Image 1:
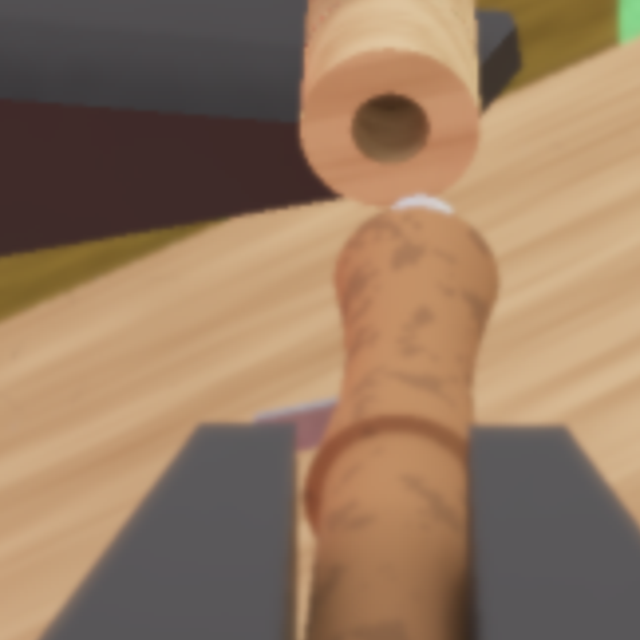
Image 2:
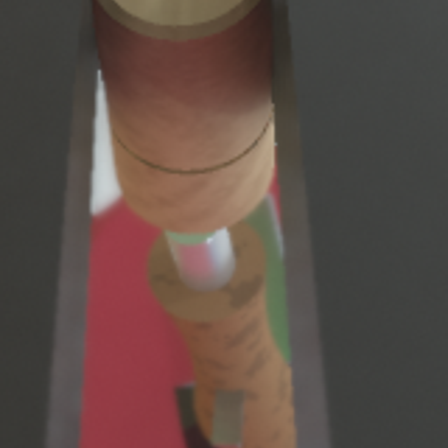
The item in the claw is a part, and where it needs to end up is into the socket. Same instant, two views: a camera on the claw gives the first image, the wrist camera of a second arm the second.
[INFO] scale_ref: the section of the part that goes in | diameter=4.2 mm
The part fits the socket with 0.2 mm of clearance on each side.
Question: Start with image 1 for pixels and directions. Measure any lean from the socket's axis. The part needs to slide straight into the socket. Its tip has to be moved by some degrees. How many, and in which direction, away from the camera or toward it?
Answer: 6 degrees, toward the camera.
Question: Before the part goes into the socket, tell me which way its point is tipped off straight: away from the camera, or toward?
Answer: Away
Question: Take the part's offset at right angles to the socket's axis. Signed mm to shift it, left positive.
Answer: 1.7 mm
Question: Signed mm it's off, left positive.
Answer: -1.7 mm
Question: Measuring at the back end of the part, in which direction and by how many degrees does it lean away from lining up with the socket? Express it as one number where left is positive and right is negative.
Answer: +2°
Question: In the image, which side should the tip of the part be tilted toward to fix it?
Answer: Left
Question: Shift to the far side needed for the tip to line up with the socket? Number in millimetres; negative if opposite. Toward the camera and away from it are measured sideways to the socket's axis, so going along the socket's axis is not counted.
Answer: -0.2
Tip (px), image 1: (420,229)
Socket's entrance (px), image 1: (390,129)
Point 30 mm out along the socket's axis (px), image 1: (389,409)
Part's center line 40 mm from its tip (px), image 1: (389,599)
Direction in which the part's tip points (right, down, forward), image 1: [0.07, -0.40, 0.91]
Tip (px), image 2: (192,219)
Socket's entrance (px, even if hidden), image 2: (193,160)
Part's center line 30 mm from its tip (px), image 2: (247,397)
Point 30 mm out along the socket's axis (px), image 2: (206,351)
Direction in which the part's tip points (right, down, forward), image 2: [-0.17, -0.64, -0.75]
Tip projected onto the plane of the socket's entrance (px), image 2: (186,137)
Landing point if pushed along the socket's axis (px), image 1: (419,131)
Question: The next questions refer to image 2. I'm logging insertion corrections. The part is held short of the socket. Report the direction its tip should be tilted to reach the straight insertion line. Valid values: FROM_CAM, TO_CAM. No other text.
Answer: TO_CAM
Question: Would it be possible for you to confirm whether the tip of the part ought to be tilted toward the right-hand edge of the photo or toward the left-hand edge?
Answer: It ought to be tilted toward the right-hand edge.
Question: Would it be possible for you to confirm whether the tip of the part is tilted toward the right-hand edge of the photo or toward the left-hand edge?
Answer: It is tilted toward the left-hand edge.
